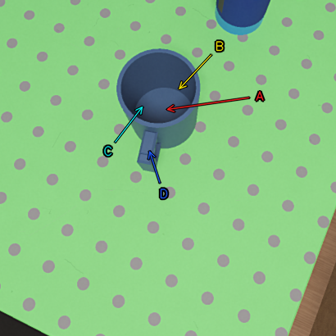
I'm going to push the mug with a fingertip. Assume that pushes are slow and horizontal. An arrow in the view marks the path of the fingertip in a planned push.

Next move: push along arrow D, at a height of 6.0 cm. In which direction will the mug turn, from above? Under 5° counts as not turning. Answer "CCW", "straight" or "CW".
CW
